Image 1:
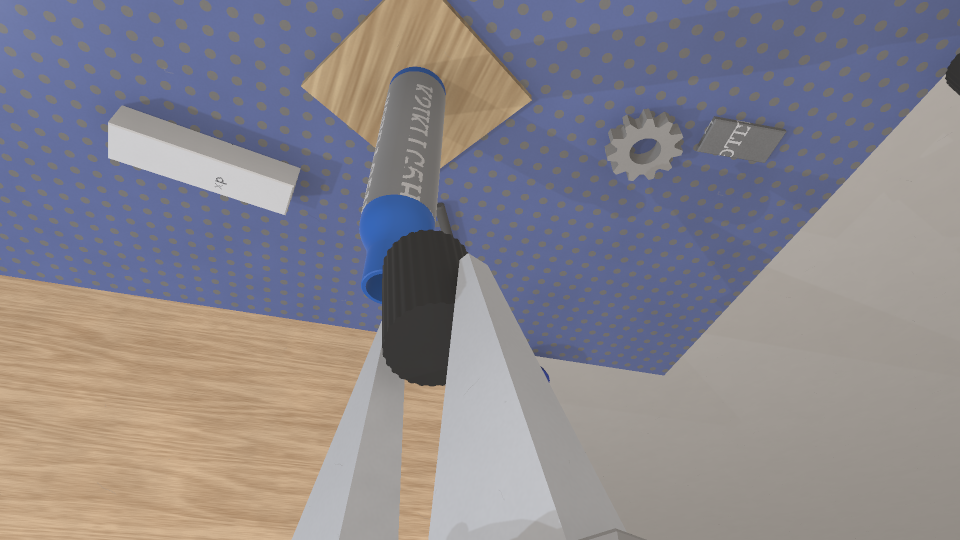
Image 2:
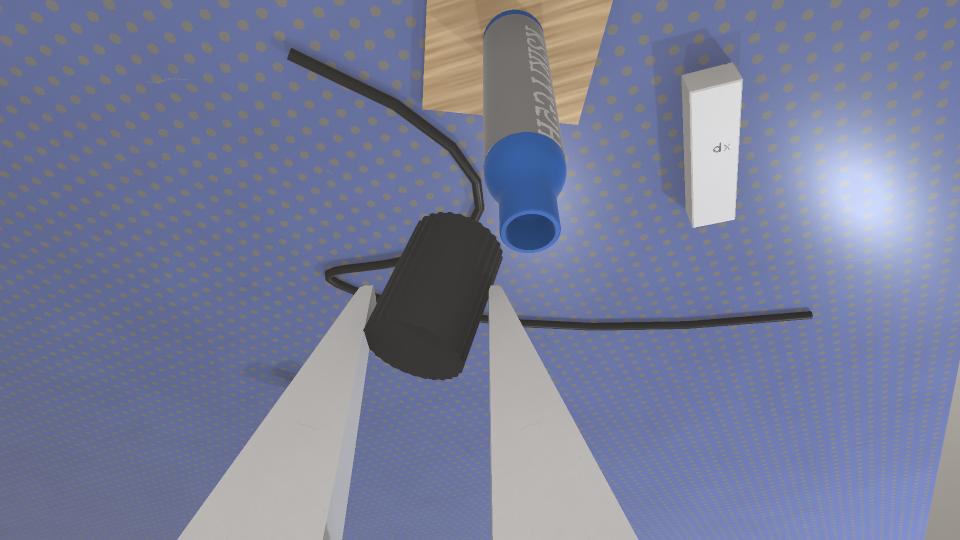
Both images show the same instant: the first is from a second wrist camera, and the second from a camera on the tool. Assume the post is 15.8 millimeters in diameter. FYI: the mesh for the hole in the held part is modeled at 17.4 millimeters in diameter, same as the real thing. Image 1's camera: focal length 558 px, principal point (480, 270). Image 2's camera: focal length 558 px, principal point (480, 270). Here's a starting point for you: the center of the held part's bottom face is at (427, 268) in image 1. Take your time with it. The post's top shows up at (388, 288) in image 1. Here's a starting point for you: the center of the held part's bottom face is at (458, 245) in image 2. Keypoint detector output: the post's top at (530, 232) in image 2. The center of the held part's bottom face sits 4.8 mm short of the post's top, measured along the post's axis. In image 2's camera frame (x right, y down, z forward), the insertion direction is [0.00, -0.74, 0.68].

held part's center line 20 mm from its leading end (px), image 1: (432, 313)
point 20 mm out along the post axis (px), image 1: (379, 346)
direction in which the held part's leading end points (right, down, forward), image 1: [-0.14, -0.53, 0.84]
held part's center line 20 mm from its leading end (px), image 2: (431, 308)
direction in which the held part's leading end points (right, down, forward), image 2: [0.29, -0.75, 0.60]
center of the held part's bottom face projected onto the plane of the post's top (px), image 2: (458, 232)
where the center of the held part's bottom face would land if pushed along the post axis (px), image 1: (428, 255)
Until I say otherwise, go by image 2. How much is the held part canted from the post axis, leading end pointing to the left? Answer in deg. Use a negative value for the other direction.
-16.9
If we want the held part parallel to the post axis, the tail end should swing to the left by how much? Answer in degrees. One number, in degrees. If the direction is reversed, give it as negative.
-16.9
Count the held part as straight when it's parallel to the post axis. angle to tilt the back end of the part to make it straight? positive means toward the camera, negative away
+3.3°
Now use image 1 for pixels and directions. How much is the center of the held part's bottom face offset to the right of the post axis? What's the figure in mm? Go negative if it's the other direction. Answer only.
10
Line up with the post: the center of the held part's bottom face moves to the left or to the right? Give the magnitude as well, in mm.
10 mm left
